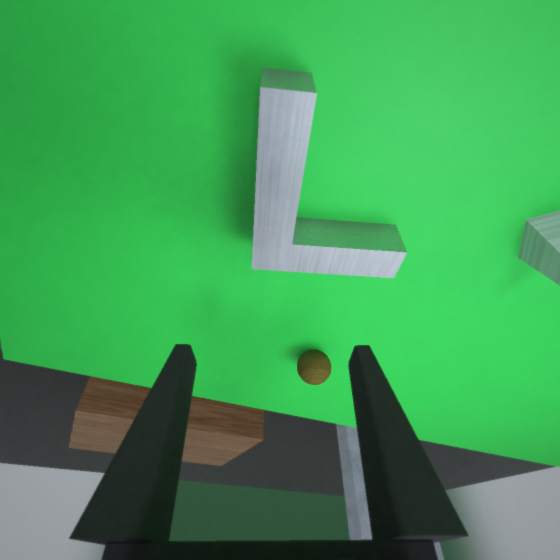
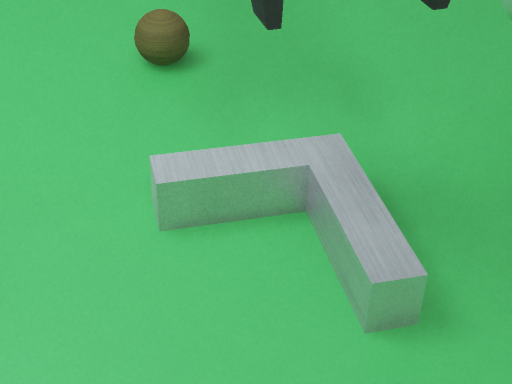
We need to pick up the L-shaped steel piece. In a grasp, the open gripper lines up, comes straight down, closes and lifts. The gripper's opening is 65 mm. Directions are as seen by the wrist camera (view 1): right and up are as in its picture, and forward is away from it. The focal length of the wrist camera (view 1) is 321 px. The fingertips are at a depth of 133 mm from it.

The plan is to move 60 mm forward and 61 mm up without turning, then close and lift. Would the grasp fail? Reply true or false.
true

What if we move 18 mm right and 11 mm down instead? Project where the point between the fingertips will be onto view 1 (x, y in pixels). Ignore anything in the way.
[317, 380]

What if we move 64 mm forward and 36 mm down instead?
[275, 388]

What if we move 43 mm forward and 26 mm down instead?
[274, 383]

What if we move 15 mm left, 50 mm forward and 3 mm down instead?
[248, 339]

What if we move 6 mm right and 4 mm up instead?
[286, 344]

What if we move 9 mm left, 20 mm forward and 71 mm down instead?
[255, 493]

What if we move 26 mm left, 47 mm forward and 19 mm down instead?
[227, 368]

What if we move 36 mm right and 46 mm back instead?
[402, 393]
